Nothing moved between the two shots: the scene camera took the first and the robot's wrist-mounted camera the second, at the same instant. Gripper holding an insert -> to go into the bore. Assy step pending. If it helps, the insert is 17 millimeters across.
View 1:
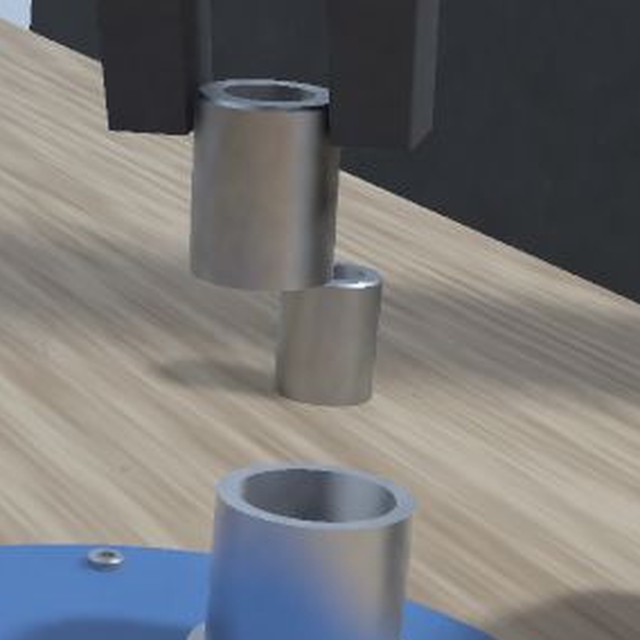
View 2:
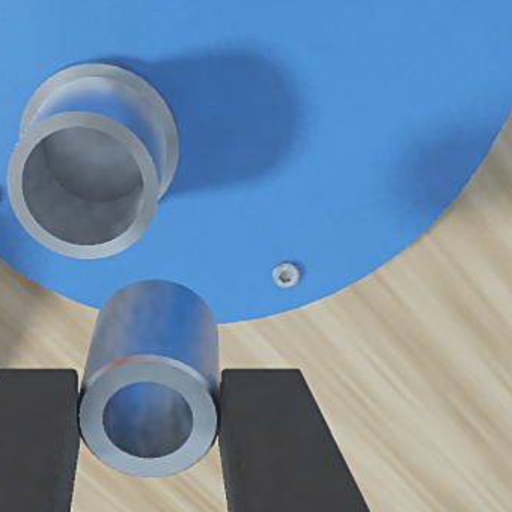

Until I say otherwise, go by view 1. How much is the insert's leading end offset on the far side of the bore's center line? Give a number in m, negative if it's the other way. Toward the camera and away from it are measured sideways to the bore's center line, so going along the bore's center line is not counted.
0.015

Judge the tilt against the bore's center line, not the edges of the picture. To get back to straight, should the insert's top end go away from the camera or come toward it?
Away

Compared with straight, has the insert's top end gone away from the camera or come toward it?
Toward

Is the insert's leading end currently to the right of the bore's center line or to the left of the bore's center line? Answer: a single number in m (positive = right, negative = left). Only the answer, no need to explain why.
-0.009

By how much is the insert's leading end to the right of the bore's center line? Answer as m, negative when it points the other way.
-0.009

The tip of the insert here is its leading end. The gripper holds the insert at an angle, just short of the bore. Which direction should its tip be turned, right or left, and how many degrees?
Left, 2 degrees

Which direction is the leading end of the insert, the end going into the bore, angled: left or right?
right
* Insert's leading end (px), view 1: (261, 271)
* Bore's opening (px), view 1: (316, 494)
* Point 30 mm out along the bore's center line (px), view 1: (341, 237)
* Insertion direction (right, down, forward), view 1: [-0.10, 0.96, 0.28]
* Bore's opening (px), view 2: (82, 188)
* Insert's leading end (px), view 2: (155, 337)
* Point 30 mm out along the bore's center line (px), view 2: (48, 276)
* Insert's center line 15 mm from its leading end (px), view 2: (150, 393)
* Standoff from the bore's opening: 0.022 m
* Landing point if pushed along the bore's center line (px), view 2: (165, 268)
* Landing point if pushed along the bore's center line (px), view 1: (246, 447)

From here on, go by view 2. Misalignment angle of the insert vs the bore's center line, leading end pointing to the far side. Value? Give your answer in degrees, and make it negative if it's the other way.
3

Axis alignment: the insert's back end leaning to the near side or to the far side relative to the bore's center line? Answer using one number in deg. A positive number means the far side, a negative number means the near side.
-3
